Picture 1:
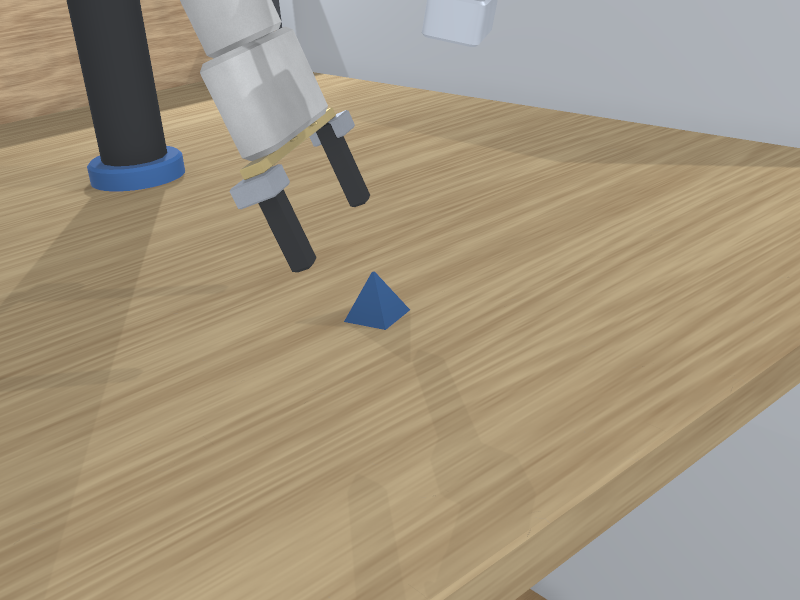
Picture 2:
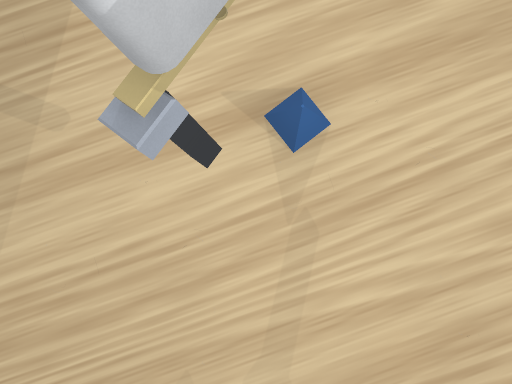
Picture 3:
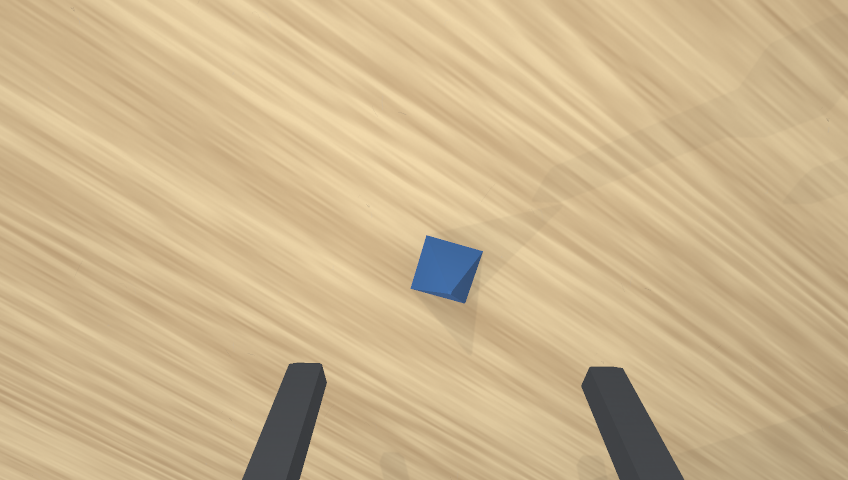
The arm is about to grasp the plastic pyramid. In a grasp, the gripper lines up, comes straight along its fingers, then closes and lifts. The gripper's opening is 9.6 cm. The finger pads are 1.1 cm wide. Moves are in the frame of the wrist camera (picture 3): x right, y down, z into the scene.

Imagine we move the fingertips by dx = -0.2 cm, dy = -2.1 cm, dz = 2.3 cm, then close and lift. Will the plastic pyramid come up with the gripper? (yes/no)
no

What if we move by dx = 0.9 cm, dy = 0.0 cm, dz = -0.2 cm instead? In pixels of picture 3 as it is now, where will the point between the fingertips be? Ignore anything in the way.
(479, 372)

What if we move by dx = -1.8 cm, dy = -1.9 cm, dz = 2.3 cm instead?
(408, 307)

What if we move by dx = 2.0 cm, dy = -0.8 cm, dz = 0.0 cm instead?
(507, 349)

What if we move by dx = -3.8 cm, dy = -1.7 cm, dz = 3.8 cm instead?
(368, 304)
